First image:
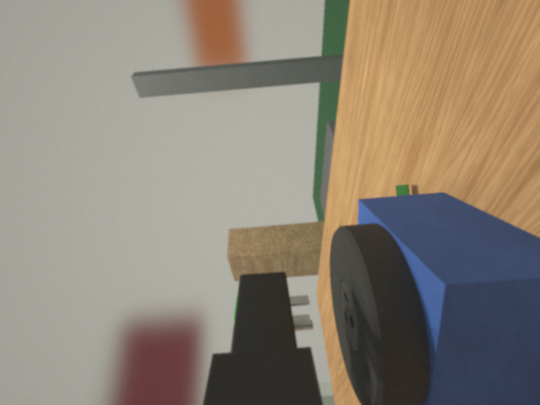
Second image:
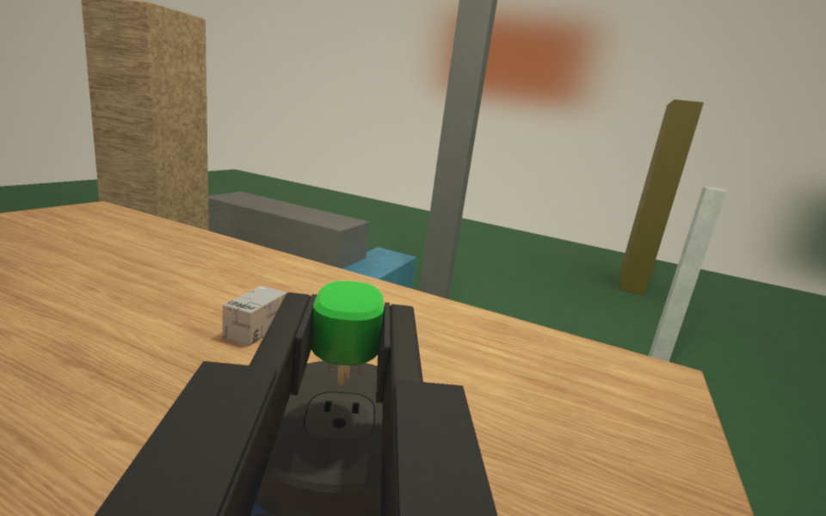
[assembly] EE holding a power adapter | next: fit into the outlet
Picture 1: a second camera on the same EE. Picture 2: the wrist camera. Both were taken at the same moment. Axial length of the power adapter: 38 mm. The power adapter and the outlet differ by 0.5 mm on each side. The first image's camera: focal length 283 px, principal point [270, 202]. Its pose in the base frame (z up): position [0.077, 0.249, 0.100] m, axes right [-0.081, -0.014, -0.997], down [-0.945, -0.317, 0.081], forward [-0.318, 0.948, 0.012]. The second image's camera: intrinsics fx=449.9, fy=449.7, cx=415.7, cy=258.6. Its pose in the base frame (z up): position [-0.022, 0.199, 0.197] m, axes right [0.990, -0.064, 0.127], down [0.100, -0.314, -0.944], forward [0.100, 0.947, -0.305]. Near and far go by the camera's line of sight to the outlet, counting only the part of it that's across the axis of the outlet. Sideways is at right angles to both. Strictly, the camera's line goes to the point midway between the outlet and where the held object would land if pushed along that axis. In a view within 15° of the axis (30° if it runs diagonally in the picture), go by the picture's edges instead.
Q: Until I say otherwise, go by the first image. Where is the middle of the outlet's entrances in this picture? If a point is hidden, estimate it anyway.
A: [348, 313]
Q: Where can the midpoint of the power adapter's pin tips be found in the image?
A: [310, 316]
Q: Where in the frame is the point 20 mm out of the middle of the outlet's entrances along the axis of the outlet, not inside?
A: [310, 316]
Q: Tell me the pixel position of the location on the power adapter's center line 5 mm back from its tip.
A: [301, 317]
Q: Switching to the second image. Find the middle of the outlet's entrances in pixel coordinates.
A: [340, 414]
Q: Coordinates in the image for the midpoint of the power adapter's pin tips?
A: [344, 375]
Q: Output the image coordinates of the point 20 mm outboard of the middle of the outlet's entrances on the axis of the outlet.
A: [344, 375]
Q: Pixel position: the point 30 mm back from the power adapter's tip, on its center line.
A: [349, 313]
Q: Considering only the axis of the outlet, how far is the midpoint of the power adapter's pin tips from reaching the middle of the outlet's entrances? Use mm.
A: 19.6 mm
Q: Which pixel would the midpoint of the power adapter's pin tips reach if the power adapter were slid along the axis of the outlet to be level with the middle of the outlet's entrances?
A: [340, 413]
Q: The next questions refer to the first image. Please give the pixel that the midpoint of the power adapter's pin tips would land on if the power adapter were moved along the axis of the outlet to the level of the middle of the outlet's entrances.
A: [348, 313]
